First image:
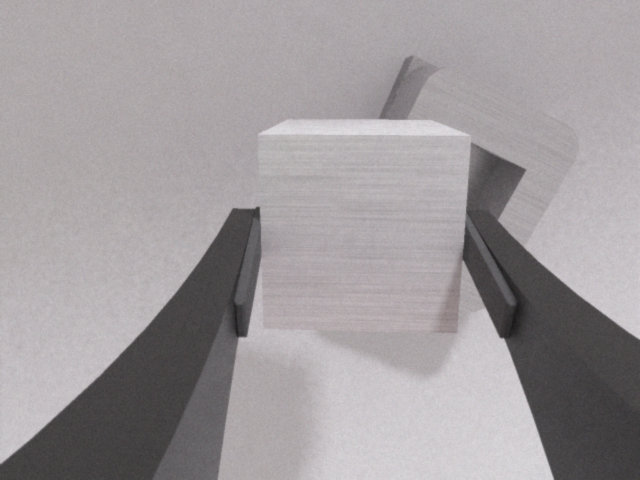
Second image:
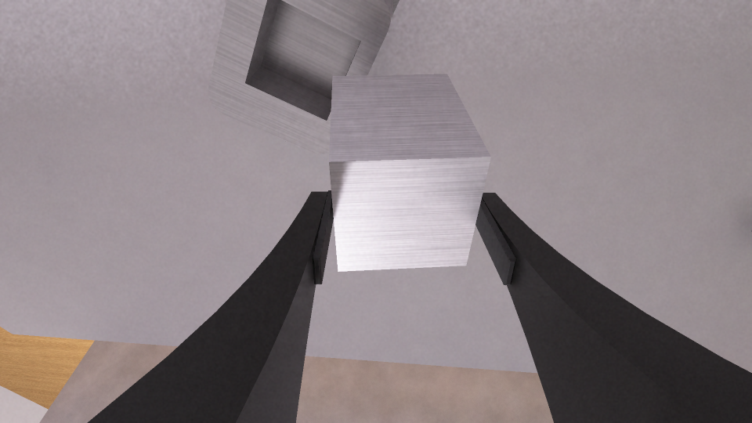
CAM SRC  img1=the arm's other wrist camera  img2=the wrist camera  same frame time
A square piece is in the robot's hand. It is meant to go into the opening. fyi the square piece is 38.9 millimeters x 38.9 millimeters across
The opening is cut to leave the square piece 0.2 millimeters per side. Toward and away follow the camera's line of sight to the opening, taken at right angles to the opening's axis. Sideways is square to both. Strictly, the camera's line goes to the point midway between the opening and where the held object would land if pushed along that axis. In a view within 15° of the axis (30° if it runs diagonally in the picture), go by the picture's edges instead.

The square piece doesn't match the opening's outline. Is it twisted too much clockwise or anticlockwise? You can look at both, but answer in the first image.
anticlockwise

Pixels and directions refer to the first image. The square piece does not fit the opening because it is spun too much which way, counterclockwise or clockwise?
counterclockwise

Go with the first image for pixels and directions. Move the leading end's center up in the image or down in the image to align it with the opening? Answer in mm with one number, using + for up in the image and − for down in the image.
-11.5

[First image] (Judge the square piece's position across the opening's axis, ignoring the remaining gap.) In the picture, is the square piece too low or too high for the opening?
It's too high in the picture.

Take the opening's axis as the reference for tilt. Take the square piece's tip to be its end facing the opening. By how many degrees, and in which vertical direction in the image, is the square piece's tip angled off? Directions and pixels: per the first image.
3° down

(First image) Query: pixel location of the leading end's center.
(357, 189)

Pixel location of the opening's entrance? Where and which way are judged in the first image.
(452, 197)

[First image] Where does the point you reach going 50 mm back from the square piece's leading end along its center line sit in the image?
(361, 234)

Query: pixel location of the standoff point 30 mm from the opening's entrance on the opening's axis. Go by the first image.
(483, 220)

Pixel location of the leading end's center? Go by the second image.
(388, 126)

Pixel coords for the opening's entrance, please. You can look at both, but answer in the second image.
(300, 63)

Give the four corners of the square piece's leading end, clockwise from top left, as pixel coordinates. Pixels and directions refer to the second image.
(332, 76), (447, 73), (435, 168), (338, 172)

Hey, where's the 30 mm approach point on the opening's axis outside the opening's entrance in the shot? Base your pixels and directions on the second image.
(282, 88)

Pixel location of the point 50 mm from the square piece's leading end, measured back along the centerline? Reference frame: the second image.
(405, 215)

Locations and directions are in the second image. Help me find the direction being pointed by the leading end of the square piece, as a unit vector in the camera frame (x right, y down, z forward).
[-0.07, -0.65, 0.76]

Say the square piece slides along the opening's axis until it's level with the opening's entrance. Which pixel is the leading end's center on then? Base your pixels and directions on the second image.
(392, 92)

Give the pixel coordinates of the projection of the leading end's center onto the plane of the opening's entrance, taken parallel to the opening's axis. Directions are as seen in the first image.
(342, 166)
